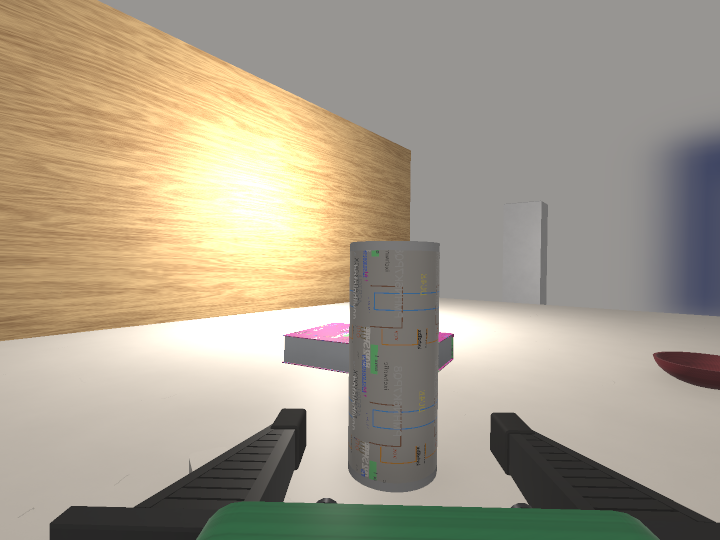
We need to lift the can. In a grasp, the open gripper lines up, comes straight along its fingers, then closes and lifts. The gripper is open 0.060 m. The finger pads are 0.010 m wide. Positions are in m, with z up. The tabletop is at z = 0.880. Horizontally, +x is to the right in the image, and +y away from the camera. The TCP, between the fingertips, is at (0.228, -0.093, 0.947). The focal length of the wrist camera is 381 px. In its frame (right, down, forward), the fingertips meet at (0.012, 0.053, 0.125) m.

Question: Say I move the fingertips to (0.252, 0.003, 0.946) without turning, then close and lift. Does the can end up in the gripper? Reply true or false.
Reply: false
